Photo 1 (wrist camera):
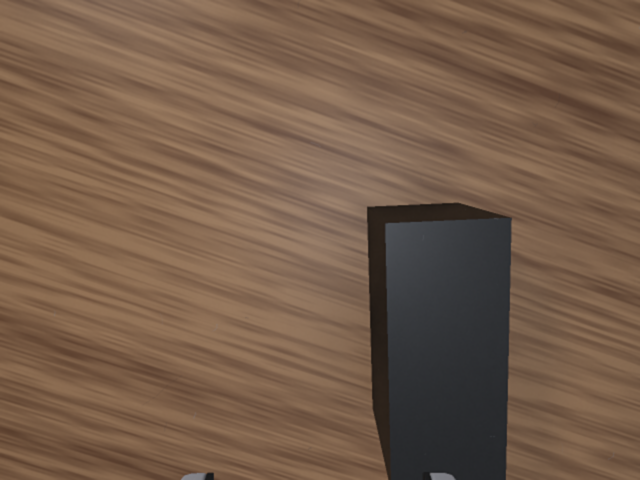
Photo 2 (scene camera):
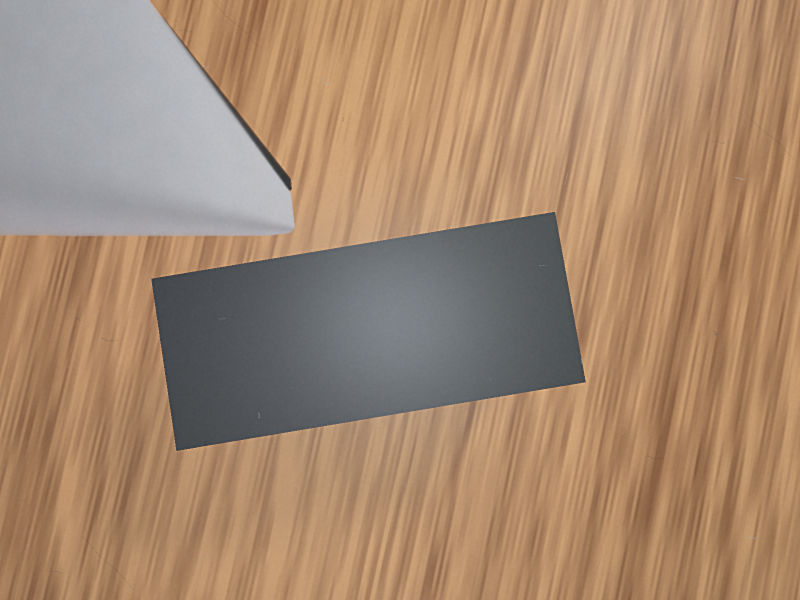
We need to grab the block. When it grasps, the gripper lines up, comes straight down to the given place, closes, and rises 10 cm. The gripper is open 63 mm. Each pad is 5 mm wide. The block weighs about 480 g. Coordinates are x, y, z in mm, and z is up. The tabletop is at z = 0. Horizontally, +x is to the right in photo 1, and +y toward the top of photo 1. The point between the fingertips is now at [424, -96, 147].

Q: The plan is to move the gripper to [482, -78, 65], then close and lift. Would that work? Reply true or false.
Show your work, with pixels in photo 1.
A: Open fingertips: [374, 329] and [508, 329]
Their height above the table: 65 mm
Way in: clear.
The fingers overlap it by 12 mm from their tips.
Width at the pads: 53 mm
Once gripped, the pads press on it head-on.
Weight: about 480 g
Center of mass: [428, 331], 11 mm horizontally from the middle of where it's gripped
The pads can hold that.
Answer: true
